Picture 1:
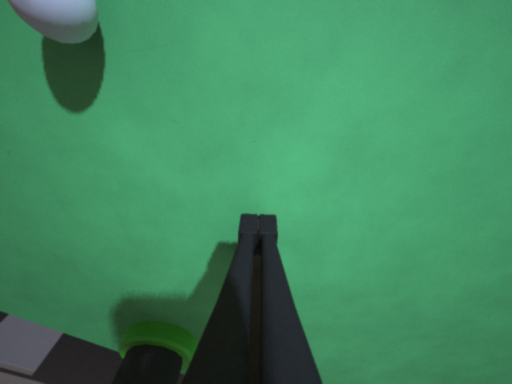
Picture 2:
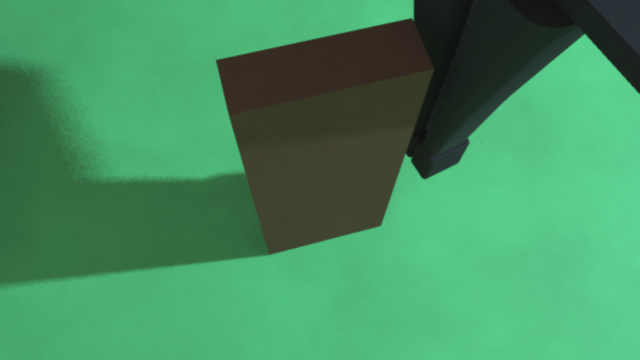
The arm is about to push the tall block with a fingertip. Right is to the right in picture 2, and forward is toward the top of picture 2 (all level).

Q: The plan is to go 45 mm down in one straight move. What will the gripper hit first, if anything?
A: The tall block
